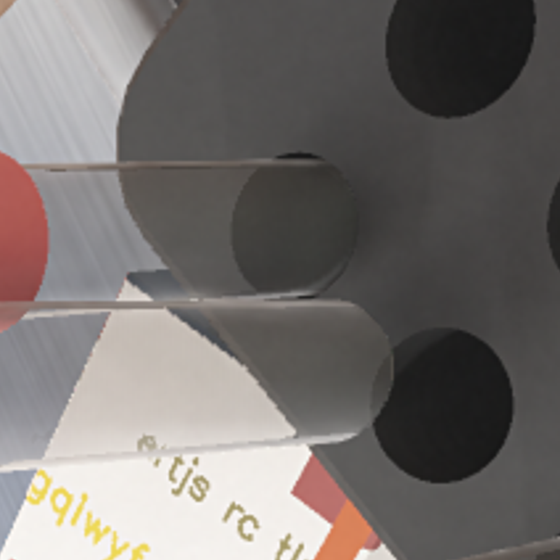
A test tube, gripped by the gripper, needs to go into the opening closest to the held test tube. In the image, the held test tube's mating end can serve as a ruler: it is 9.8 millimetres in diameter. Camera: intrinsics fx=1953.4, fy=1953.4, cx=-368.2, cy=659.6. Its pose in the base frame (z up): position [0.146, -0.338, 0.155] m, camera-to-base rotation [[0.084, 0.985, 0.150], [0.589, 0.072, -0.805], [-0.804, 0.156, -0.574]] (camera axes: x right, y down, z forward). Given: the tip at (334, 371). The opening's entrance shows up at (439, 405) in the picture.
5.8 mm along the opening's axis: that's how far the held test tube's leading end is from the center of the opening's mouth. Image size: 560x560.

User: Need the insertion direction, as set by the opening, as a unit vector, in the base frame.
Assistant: [0.00, 0.00, -1.00]
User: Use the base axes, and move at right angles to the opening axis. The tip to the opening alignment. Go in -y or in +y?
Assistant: +y
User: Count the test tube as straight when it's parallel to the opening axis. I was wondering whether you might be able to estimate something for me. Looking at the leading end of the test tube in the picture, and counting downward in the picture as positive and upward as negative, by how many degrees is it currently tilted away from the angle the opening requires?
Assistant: +2.2°
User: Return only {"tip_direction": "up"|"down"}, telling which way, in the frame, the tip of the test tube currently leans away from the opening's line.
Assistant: {"tip_direction": "down"}
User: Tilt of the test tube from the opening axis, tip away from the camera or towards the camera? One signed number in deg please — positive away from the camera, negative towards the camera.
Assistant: 2.6
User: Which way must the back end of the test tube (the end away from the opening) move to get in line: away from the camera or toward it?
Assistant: Away from the camera
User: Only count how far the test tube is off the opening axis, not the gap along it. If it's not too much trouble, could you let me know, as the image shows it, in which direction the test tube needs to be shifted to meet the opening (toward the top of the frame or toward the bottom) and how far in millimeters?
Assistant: Toward the bottom of the frame, 3.3 mm
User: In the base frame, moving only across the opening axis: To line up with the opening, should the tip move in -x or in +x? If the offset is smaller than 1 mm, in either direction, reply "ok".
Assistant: +x
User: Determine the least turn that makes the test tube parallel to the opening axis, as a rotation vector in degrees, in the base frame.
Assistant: [2, 2, 0]
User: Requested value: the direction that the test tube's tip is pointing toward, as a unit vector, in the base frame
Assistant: [0.04, -0.04, -1.00]
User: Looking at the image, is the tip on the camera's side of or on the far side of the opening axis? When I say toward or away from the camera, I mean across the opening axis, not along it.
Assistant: far side
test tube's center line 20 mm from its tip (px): (157, 379)
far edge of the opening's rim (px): (370, 414)
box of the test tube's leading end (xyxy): [278, 307, 393, 435]
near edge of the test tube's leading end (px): (393, 363)
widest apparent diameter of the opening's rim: 156 px
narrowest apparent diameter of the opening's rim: 142 px
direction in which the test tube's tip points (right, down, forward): [0.78, -0.12, 0.61]
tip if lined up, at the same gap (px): (391, 412)
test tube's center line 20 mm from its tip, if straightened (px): (146, 393)
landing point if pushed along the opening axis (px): (383, 365)
